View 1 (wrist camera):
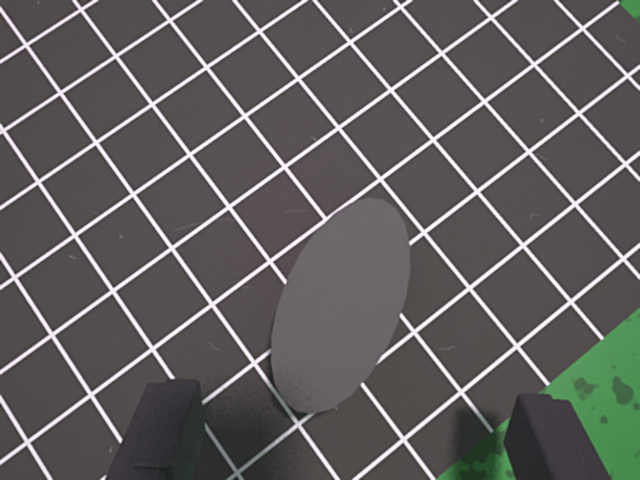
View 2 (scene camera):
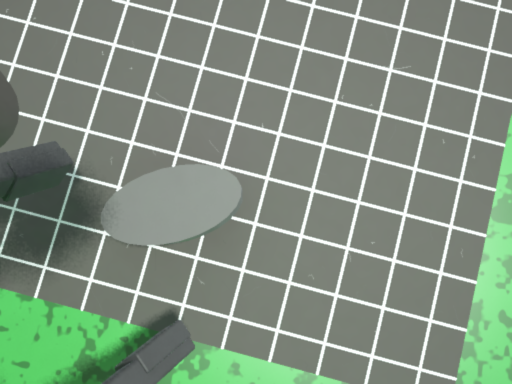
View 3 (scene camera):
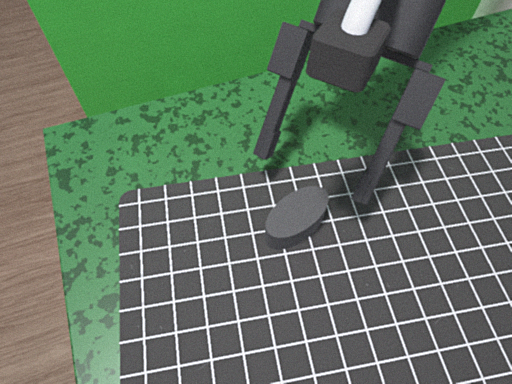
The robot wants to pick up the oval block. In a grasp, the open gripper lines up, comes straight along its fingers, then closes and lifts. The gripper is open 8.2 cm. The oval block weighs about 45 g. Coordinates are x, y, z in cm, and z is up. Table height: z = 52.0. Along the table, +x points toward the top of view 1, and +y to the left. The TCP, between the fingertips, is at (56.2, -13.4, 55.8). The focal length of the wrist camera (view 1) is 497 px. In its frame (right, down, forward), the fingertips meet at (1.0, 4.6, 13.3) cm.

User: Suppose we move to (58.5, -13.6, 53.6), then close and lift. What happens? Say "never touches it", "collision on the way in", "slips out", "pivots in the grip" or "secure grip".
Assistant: secure grip

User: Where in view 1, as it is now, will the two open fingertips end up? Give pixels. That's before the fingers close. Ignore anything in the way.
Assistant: (227, 319) and (483, 329)

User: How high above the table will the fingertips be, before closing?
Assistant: 1.6 cm
